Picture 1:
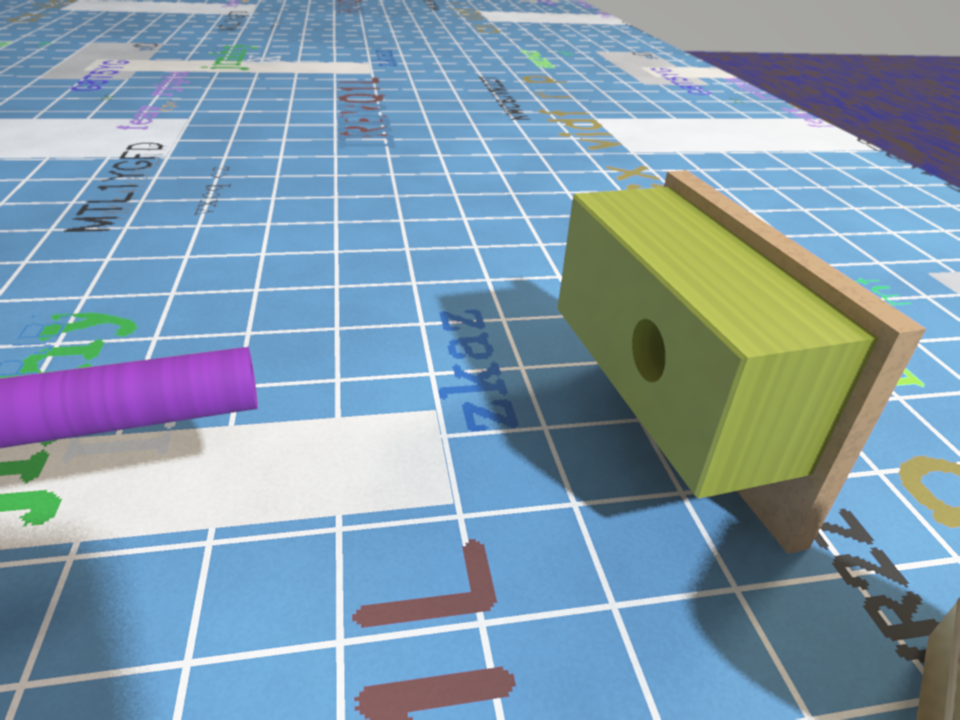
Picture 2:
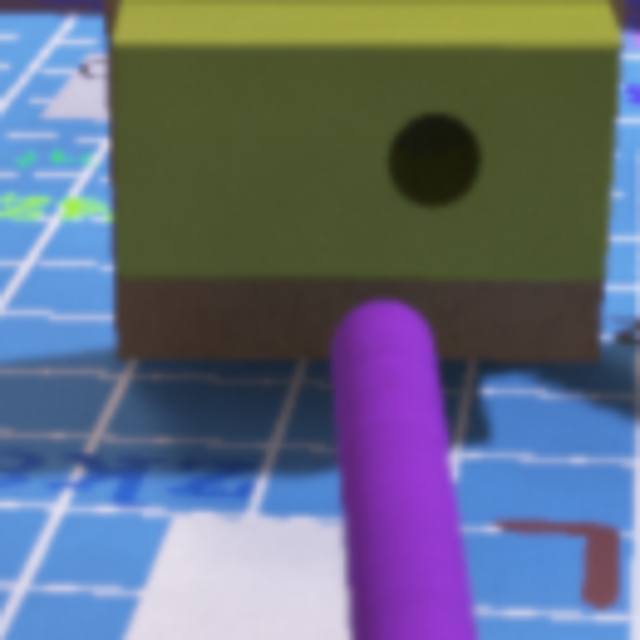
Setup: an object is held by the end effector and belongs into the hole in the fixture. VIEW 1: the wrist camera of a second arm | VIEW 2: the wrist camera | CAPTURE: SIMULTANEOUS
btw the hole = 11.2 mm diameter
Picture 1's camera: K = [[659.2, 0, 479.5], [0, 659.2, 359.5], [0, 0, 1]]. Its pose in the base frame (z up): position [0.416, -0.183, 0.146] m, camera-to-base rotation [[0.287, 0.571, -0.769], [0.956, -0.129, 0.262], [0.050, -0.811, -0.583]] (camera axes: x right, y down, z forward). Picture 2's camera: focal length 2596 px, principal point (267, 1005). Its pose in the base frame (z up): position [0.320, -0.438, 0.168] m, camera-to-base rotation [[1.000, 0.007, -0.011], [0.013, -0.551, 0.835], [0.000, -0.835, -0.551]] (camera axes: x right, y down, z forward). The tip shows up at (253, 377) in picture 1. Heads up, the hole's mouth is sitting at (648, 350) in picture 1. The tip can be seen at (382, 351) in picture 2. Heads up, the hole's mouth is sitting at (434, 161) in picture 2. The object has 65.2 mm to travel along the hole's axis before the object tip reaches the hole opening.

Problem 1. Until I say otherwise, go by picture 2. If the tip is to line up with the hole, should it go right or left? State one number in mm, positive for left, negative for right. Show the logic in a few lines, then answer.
Tip at (382, 351), hole at (434, 161)
Gap along the axis ≈ 65.2 mm
Pushed straight in, it lands at (369, 164)
Its miss has a component of 65.2 px left
Scale that way ≈ 8.46 px/mm
Offset = 65.2 / 8.46 = 7.7 mm
Final answer: -7.7
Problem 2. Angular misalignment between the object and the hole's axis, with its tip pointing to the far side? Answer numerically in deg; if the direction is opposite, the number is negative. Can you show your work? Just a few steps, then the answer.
If it were straight, the object would be seen about 19° from end-on
It's seen about 20° from end-on
Its tail end leans 20 - 19 = 1° to the far side, so its tip points to the near side
Final answer: -1
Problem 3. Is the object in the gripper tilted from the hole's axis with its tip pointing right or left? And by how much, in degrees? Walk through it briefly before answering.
Tip at (382, 351)
50 mm back along its center line: (404, 561)
If it were straight, that would be at (396, 559)
The difference has a component of 7.8 px right
At about 12.25 px/mm, that's 7.8 / 12.25 = 0.6 mm
Its tail end leans asin(0.6 / 50) = 1° that way, so its tip points left
Final answer: left, 1 degree
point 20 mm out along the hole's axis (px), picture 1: (540, 365)
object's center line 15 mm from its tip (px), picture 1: (148, 392)
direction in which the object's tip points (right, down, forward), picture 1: [0.95, -0.14, 0.27]
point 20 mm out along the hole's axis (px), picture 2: (441, 210)
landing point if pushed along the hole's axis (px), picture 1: (627, 329)
